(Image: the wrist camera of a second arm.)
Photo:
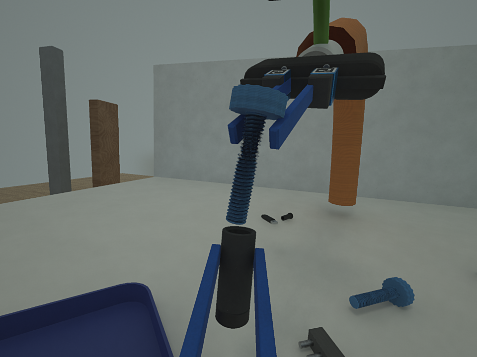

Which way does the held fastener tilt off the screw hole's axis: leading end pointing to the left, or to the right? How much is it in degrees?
Left, 6°

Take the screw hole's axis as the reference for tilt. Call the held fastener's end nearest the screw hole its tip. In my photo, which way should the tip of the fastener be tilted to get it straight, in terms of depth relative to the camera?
Toward the camera

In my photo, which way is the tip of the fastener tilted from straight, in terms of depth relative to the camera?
Away from the camera

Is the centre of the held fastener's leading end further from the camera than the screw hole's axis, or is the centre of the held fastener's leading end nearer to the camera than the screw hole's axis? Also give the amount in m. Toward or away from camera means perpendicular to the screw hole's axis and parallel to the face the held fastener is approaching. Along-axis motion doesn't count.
Can't tell exactly from this view: somewhere between 0.009 m nearer and 0.001 m further. A closer look or another angle would help.
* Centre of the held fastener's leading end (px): (235, 220)
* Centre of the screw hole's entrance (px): (239, 230)
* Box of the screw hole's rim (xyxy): [227, 227, 251, 233]
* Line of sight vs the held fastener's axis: 70°
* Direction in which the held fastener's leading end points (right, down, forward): [-0.18, 0.97, 0.16]
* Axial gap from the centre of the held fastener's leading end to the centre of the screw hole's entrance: 0.006 m
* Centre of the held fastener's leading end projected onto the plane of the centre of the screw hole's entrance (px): (234, 230)
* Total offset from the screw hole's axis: 0.003 m
